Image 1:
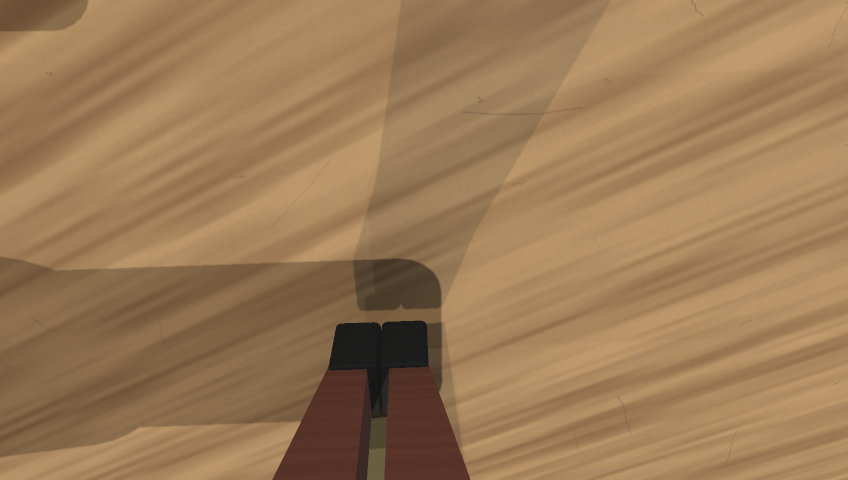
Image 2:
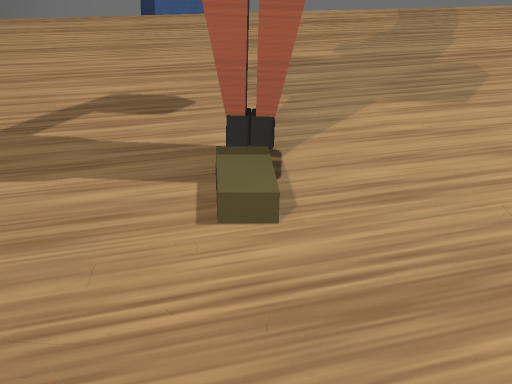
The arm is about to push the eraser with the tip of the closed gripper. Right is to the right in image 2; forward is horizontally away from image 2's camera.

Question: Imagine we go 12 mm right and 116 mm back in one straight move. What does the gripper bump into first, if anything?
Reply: The eraser
